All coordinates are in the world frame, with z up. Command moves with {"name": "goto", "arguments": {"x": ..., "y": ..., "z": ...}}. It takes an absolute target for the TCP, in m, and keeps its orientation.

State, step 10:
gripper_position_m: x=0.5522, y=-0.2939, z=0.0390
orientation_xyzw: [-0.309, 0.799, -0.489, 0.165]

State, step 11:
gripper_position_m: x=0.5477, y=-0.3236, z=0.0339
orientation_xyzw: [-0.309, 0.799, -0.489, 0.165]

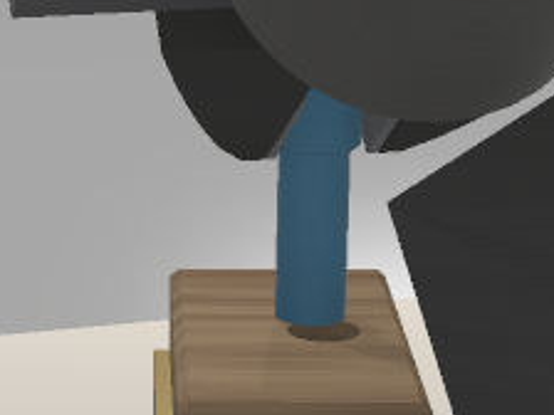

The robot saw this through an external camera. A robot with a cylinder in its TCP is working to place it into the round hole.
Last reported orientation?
[-0.309, 0.799, -0.489, 0.165]
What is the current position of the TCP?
x=0.5477, y=-0.3236, z=0.0339
